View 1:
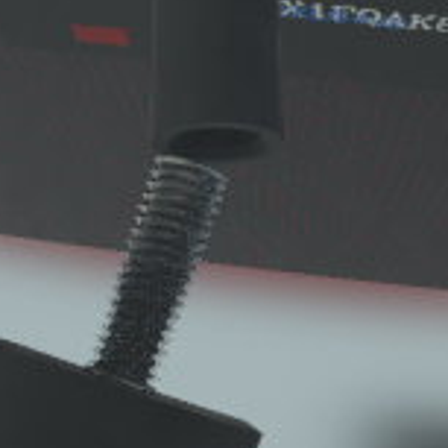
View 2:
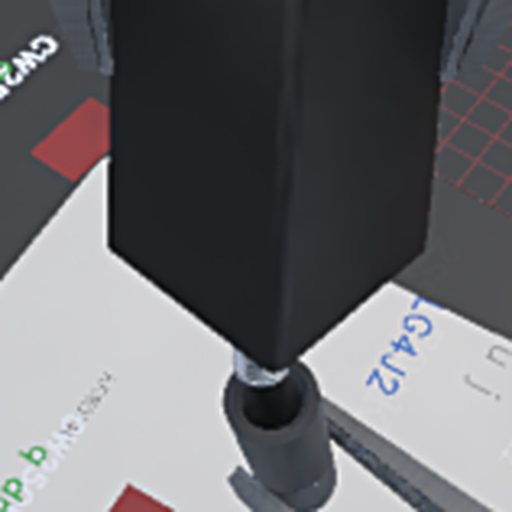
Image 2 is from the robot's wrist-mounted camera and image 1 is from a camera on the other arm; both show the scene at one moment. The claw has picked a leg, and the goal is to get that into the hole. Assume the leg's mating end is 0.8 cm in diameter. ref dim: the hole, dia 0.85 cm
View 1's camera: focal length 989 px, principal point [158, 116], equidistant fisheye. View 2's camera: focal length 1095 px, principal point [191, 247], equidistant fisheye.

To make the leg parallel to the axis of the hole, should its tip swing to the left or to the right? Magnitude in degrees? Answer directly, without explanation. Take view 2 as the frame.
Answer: 13 degrees right

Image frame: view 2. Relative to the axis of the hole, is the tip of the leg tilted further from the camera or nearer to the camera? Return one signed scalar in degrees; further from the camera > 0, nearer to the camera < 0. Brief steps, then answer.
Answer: Tip at [260, 363]
50 mm back along its center line: [277, 58]
If it were straight, that would be at [194, 167]
The difference has a component of 91.8 px further from the camera
At about 8.34 px/mm, that's 91.8 / 8.34 = 11.0 mm
Its rear end leans asin(11.0 / 50) = 13° that way, so its tip points nearer to the camera
=> -13

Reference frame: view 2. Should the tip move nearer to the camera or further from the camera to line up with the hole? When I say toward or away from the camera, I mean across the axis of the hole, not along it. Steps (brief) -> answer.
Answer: View 2: tip at [260, 363], hole at [271, 398]
View 1: tip at [192, 167], hole at [217, 144]
Let g be the gap along the axis, d the offset away from view 2's camera, and s the offset to the right in view 2
s ≈ 0.1 mm
In view 2 it looks 4.8 mm out along the axis: 0.36 g + 0.93 d = 4.8
In view 1 it looks 2.4 mm out along the axis: 0.95 g + 0.25 d - 0.16 s = 2.4
Solving: g = 1.3 mm, d = 4.7 mm
=> Nearer
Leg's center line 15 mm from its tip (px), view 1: [144, 306]
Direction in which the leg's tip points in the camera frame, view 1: [0.32, -0.92, 0.24]
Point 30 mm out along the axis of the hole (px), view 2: [239, 304]
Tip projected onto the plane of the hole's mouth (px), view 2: [261, 367]
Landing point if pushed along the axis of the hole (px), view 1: [192, 155]

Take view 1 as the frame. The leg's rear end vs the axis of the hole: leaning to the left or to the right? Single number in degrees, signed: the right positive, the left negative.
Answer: -18
